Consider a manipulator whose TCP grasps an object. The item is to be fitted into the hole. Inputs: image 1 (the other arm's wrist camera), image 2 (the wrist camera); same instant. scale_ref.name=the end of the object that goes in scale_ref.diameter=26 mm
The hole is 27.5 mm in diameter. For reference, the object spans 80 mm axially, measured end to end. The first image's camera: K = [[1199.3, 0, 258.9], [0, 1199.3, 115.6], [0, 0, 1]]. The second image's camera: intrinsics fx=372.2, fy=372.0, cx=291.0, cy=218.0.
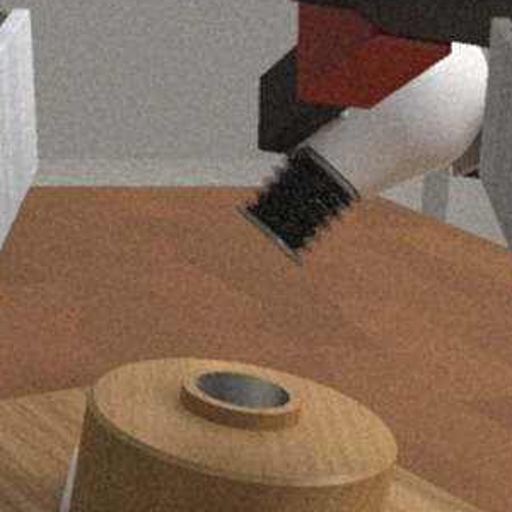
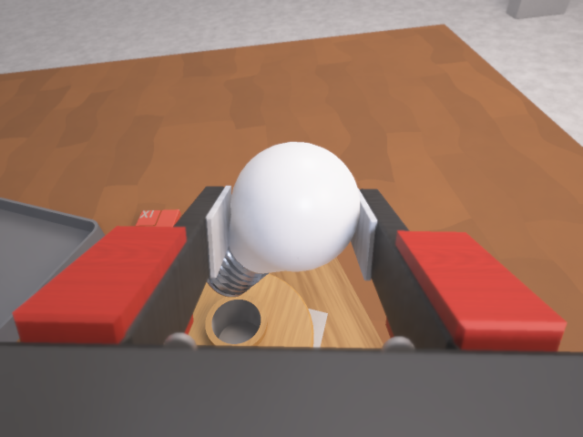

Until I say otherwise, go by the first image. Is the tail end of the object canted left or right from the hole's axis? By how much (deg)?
right, 32.5°
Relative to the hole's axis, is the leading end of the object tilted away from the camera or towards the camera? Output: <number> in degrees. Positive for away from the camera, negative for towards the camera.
-12.5
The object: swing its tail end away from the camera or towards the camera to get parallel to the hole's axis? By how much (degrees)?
towards, 12.5°
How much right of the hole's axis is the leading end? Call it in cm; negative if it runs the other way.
-0.09
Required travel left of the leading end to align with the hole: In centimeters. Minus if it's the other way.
-0.09
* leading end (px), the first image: [266, 237]
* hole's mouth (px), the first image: [242, 389]
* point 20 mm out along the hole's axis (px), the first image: [254, 321]
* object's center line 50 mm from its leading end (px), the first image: [387, 106]
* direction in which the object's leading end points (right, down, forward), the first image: [-0.68, 0.73, -0.08]
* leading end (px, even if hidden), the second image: [226, 273]
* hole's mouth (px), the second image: [236, 320]
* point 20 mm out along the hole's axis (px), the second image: [232, 301]
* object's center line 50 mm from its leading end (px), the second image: [286, 215]
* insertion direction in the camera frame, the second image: [-0.01, 0.69, 0.72]
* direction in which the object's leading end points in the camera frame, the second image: [-0.58, 0.54, 0.61]
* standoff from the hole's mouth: 4.41 cm
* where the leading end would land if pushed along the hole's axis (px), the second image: [235, 319]
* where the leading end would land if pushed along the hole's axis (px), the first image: [239, 388]
